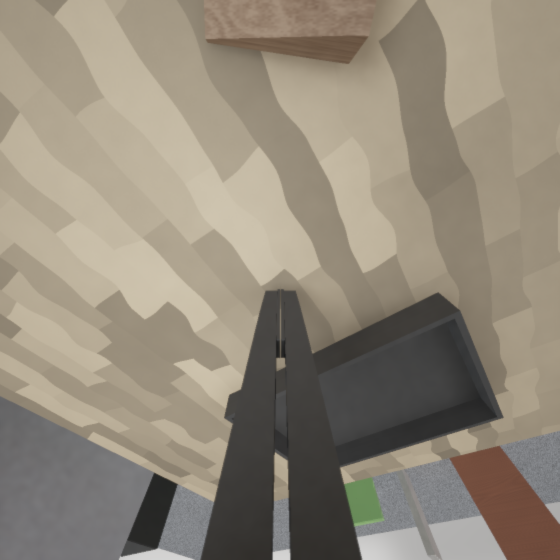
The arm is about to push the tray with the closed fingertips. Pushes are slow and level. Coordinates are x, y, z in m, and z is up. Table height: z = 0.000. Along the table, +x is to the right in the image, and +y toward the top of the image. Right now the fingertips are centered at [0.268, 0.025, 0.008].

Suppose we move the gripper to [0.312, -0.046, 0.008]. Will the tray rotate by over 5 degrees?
No.

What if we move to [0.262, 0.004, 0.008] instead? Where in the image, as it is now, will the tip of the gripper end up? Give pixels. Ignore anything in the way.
[271, 323]

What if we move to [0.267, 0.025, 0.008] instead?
[278, 297]

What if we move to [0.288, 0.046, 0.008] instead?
[317, 264]
